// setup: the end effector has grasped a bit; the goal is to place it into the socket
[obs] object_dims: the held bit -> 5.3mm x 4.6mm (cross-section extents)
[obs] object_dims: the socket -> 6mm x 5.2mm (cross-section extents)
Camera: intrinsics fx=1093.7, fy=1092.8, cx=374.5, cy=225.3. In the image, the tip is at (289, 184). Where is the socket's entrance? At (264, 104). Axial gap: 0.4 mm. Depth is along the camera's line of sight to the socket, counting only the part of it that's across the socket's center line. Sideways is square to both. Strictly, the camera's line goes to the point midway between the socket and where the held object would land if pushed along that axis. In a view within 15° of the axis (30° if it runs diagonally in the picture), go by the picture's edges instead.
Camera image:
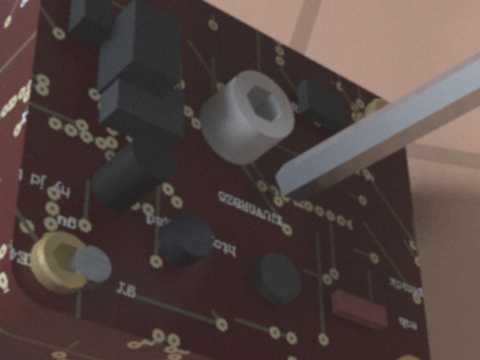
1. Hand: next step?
Swing the bit's back end 5° toward the top of the picture and 4° to the far side, pivoting on its tip. Shift the bit 10.2 mm toward the top of the picture and 6.6 mm to the far side. Then slide it straight in.
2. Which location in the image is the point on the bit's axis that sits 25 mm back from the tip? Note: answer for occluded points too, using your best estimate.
(435, 103)
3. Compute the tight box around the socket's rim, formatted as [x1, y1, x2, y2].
[247, 85, 281, 122]
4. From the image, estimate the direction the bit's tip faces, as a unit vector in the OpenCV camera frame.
[-0.70, 0.34, 0.62]
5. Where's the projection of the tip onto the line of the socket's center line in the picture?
(266, 102)
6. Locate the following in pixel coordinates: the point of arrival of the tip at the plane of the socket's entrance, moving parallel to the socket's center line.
(287, 186)
